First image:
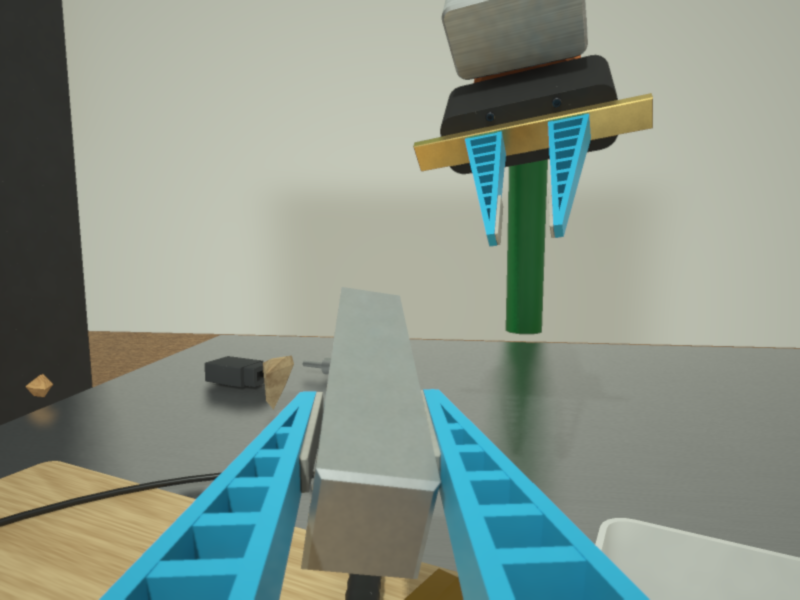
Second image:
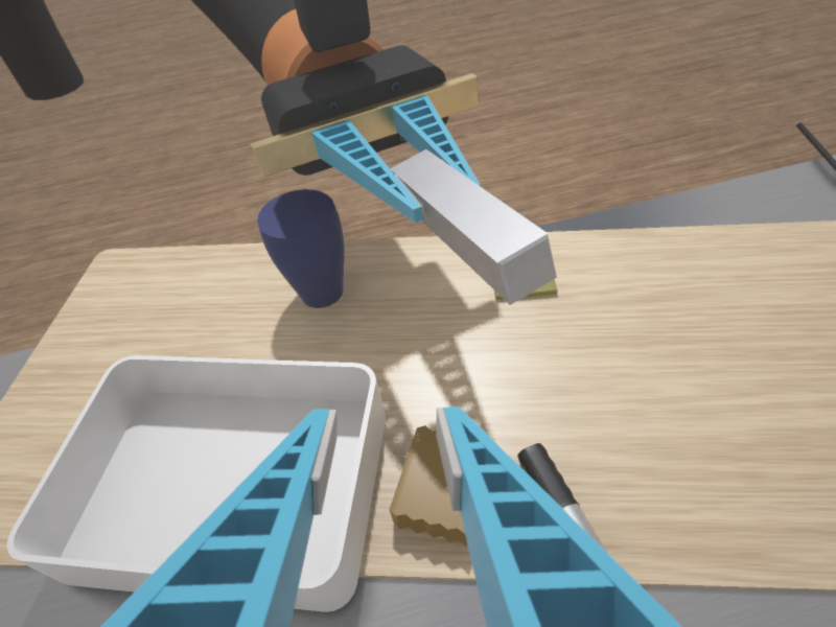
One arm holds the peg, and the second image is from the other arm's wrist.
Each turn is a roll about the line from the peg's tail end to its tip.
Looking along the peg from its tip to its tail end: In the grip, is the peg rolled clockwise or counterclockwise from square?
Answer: counterclockwise
